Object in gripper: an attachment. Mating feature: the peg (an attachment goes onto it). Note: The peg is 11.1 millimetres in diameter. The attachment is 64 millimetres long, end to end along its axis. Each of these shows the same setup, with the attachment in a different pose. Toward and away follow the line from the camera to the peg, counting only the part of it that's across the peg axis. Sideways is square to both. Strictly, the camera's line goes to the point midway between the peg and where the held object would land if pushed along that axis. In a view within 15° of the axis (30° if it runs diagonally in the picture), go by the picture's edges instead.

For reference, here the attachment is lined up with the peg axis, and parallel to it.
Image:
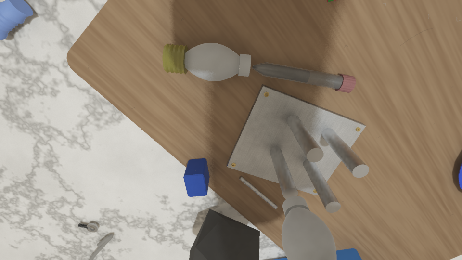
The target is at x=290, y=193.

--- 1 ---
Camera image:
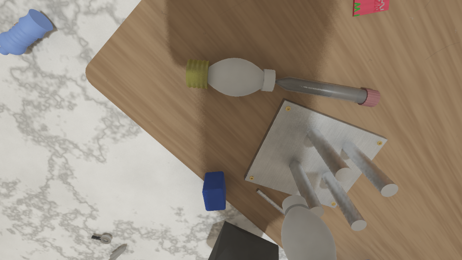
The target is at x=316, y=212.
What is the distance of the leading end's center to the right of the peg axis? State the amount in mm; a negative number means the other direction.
-11.8
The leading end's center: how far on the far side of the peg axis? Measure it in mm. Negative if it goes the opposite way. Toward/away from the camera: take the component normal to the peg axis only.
-17.0

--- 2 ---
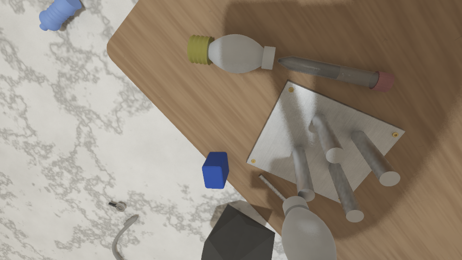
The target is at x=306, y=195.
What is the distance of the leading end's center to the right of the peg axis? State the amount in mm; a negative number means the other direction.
-8.7
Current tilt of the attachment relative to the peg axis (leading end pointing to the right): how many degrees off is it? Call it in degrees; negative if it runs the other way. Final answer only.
-9.9
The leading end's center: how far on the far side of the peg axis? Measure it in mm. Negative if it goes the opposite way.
4.5

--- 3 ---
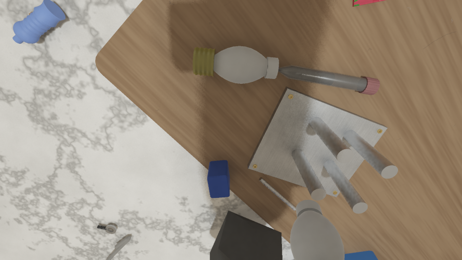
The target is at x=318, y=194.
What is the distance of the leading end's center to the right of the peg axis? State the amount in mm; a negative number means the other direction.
-10.9
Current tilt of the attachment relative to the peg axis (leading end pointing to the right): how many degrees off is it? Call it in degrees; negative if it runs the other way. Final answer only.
7.1

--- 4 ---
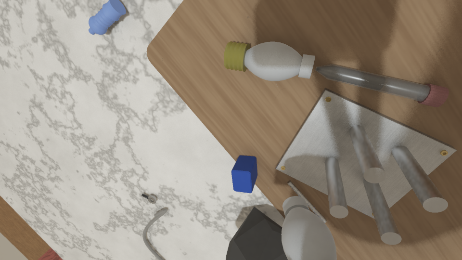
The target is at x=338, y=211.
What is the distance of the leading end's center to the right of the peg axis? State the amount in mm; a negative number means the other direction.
-27.6
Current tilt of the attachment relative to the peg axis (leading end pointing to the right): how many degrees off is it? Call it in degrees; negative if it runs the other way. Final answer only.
-17.5

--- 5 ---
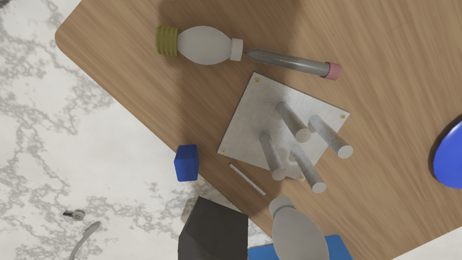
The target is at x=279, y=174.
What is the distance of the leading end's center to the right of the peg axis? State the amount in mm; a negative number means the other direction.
-6.7
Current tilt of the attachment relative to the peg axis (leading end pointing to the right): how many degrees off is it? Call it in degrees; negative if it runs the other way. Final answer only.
-6.3
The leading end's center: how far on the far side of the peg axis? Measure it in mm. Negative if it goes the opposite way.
6.4

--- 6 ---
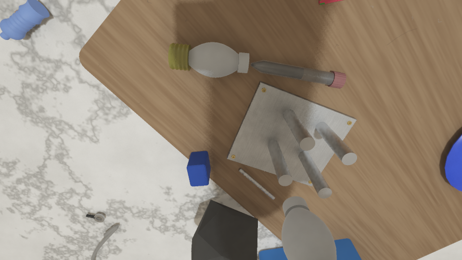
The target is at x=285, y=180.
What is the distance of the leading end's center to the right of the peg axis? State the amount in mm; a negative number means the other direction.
0.0
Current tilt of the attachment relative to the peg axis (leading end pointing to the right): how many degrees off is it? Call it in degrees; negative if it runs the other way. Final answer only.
0.0
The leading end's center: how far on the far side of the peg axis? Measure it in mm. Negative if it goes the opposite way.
-0.1

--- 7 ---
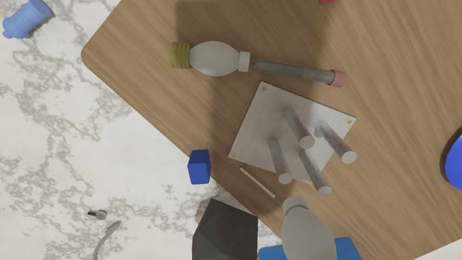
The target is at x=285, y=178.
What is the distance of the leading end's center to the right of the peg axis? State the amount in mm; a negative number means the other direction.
-0.2
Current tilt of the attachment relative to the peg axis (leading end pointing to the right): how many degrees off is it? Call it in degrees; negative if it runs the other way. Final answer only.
-0.2
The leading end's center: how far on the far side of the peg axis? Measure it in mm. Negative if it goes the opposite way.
0.0
